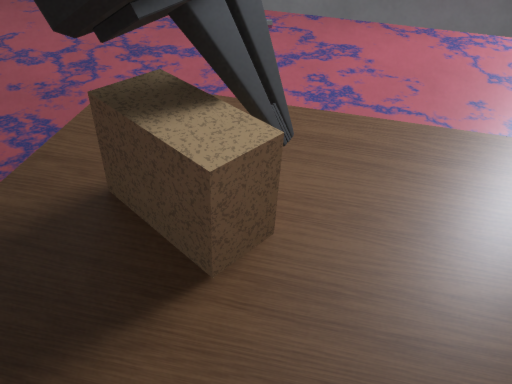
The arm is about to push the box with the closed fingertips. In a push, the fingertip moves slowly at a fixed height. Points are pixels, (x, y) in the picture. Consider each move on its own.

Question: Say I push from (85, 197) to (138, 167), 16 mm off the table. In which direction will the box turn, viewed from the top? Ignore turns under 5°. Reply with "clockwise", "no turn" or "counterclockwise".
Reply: clockwise

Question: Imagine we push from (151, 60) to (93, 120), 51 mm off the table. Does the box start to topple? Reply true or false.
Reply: false

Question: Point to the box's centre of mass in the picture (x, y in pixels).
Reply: (184, 165)

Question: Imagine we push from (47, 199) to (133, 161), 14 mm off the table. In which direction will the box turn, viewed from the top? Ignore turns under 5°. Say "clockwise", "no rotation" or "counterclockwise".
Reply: clockwise

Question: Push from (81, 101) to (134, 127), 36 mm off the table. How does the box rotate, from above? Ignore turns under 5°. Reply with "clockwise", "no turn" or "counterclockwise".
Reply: no turn

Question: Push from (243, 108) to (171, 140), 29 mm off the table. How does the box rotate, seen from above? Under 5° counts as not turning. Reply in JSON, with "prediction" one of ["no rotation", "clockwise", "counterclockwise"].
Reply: {"prediction": "counterclockwise"}

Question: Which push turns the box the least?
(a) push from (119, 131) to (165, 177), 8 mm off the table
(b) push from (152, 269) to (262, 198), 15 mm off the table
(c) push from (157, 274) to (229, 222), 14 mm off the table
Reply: (a)

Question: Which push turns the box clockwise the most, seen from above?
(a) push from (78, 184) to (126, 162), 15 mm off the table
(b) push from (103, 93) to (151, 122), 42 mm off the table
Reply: (a)
